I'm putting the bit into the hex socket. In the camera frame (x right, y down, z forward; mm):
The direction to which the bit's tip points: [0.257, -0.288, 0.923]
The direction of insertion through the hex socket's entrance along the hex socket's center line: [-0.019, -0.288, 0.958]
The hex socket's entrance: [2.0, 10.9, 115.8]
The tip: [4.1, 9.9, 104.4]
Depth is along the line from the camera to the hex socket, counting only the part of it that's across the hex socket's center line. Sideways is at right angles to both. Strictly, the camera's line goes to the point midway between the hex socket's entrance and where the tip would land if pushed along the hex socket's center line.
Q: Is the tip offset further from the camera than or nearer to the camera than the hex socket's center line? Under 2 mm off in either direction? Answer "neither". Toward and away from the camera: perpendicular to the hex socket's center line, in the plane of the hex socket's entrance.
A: Nearer
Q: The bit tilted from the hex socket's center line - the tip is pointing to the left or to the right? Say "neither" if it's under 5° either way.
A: Right
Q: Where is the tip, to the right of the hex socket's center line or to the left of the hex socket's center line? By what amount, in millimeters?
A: 2.4 mm right
